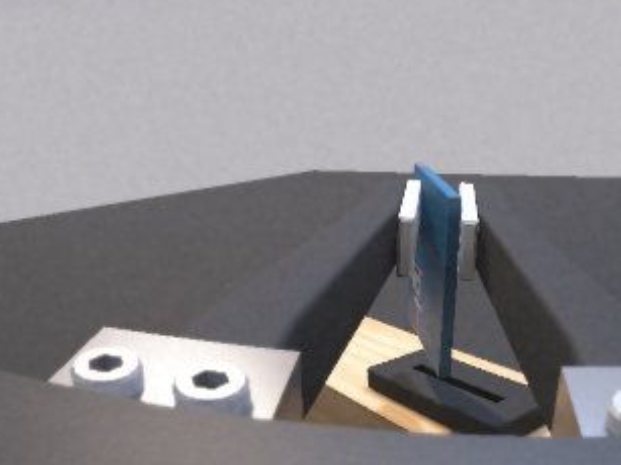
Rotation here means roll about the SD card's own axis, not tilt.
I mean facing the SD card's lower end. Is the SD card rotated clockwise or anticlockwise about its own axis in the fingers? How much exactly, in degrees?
clockwise, 16°
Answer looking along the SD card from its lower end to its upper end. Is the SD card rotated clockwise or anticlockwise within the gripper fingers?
clockwise
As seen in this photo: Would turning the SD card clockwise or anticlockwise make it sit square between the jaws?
clockwise
